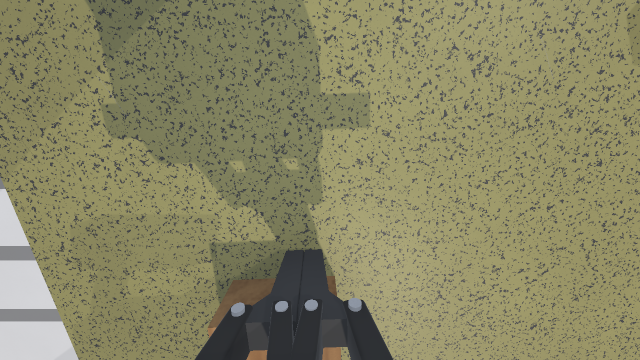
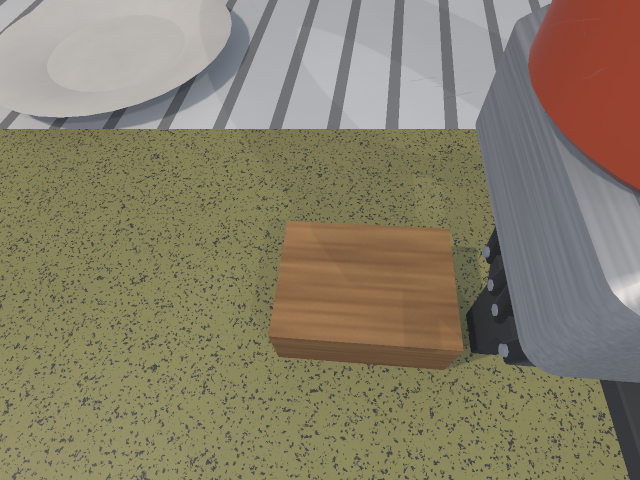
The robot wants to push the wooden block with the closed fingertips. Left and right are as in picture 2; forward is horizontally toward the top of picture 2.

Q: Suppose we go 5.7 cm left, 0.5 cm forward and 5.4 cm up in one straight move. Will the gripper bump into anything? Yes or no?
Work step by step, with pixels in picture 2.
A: Path of the gripper's tip: (481, 333) to (367, 275)
Height above the table: 0.8 cm to 6.3 cm
After 1.5 cm, a finger hits the wooden block at (450, 325).
Answer: Yes
